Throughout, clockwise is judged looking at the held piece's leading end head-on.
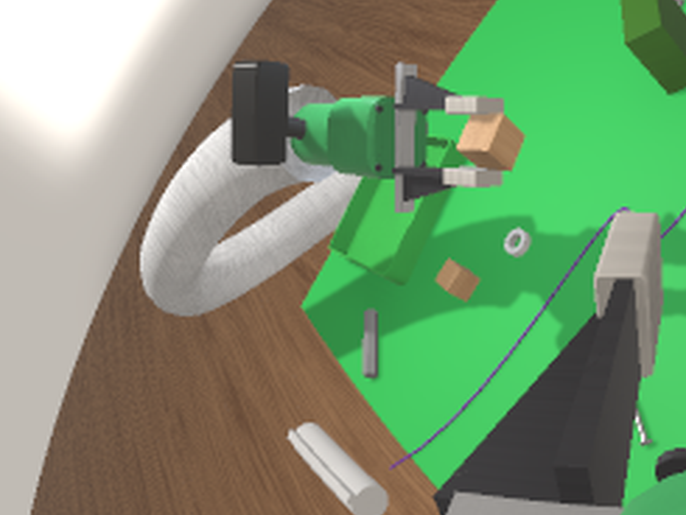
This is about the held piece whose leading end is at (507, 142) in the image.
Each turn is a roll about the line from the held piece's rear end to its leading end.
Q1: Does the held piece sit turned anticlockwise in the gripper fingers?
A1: no
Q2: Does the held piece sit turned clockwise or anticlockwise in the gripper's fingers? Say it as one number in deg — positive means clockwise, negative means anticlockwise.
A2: 31
